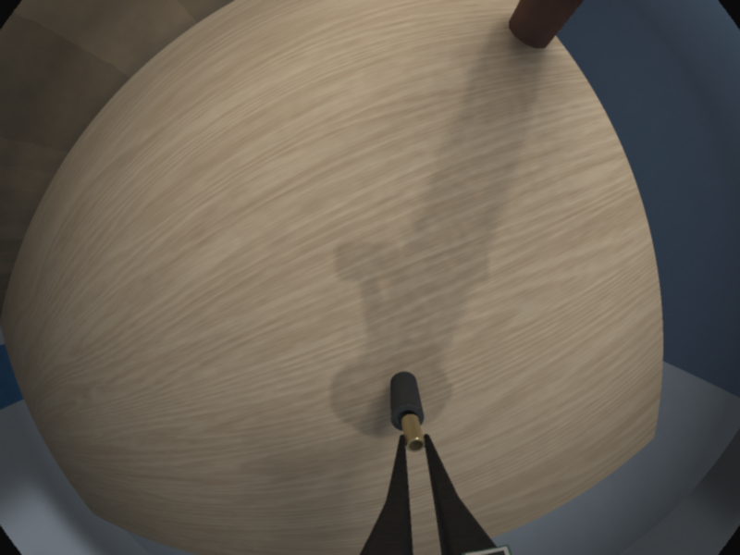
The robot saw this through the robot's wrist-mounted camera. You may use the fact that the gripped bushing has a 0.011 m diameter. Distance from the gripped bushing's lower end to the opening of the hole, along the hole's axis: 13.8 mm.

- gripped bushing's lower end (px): (409, 421)
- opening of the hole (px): (407, 418)
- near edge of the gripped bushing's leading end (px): (409, 414)
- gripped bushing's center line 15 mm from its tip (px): (413, 435)
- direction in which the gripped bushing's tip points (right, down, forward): [-0.01, -0.11, 0.99]
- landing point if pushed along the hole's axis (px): (408, 409)
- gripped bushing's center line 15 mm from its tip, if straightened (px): (411, 434)
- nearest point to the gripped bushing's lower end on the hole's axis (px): (408, 430)
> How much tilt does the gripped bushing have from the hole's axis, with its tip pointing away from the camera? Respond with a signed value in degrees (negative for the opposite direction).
-2
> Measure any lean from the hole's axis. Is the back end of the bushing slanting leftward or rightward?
It slants rightward.
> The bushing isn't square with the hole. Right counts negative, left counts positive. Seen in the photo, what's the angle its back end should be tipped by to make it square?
4°
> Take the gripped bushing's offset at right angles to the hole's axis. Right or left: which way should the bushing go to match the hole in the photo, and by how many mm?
Left, 1 mm
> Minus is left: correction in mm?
-1 mm
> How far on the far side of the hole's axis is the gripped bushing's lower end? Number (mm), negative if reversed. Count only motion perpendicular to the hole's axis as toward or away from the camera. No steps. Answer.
-8
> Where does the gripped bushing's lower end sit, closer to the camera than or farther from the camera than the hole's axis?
closer
